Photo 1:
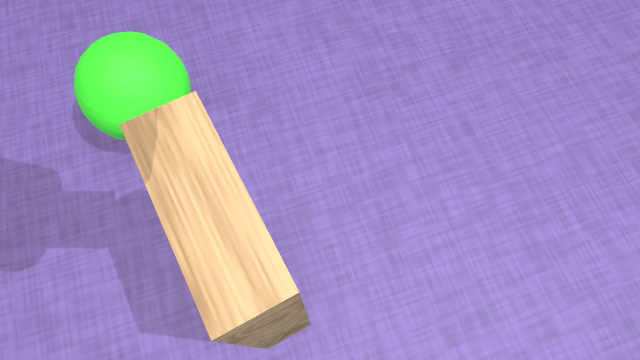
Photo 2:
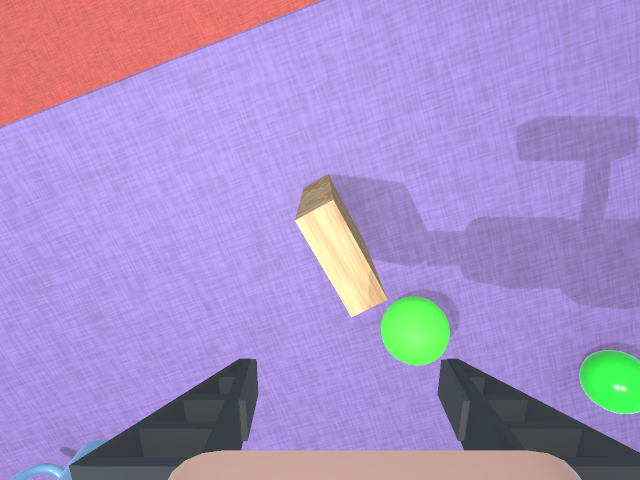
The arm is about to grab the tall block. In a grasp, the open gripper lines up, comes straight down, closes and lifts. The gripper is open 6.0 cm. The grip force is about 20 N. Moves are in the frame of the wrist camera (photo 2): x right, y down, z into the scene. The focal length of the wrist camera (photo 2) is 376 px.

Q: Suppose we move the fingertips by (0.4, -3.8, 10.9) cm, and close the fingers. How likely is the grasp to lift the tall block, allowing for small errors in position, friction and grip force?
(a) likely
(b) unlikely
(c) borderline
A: a
